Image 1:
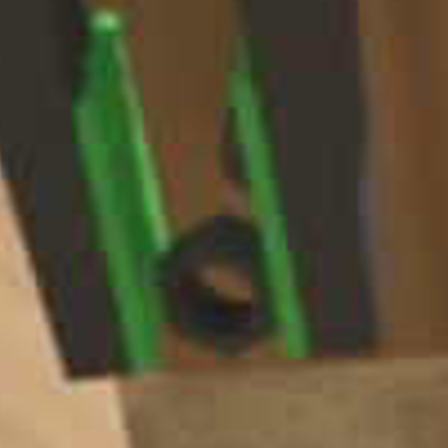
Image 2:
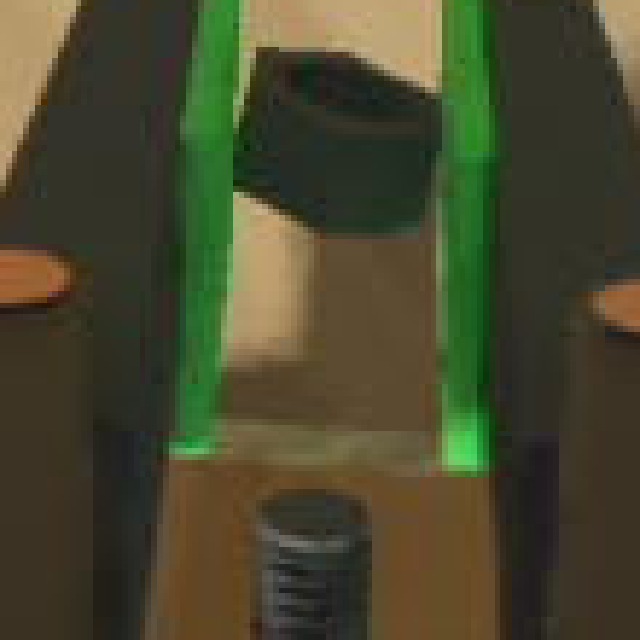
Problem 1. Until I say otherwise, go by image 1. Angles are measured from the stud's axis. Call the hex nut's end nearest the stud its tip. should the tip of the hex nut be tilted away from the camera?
yes
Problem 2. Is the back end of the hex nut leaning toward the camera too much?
No
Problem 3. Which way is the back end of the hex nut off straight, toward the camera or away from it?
Away from the camera, by 3°.
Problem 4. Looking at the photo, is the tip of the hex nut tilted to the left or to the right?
To the right.
